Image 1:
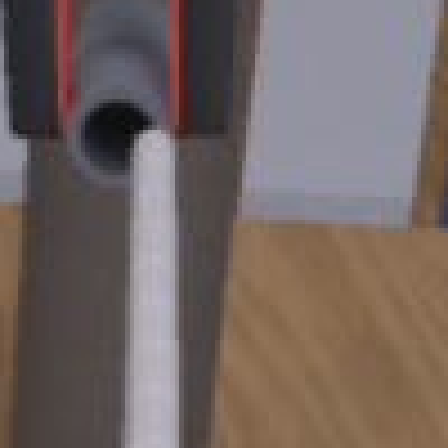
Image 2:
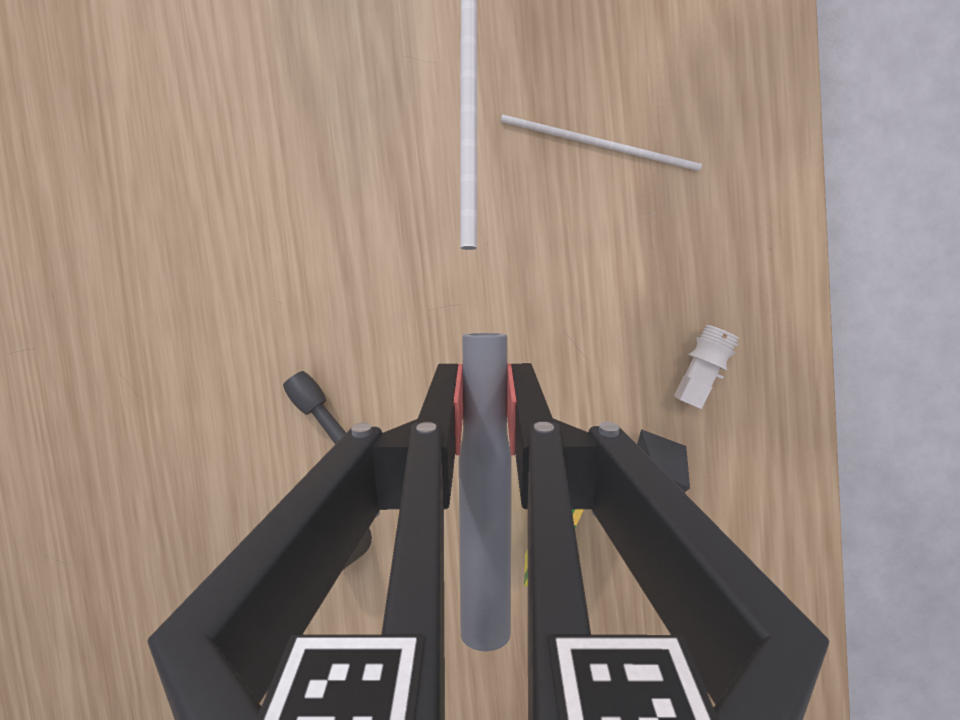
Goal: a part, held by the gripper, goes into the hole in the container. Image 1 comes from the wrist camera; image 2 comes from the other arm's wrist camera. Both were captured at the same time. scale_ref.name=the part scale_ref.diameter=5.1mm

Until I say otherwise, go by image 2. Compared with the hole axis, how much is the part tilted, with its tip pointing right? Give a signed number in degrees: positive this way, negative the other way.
0
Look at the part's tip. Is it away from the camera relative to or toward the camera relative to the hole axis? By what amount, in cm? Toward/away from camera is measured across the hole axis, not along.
0.28 cm toward
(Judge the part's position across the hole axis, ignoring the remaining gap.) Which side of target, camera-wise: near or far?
Near.
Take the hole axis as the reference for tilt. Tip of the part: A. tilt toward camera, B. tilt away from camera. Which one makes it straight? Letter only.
B
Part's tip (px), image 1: [153, 150]
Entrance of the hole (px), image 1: [117, 137]
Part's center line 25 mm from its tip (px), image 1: [153, 222]
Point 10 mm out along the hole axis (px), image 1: [116, 149]
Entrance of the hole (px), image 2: [484, 334]
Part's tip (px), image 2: [468, 247]
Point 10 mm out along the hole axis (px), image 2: [484, 303]
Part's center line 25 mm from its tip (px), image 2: [468, 168]
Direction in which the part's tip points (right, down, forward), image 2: [0.00, 1.00, -0.03]
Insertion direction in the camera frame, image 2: [0.00, 0.99, 0.13]
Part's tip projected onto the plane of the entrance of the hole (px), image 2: [469, 335]
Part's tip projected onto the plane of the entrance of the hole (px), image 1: [154, 115]
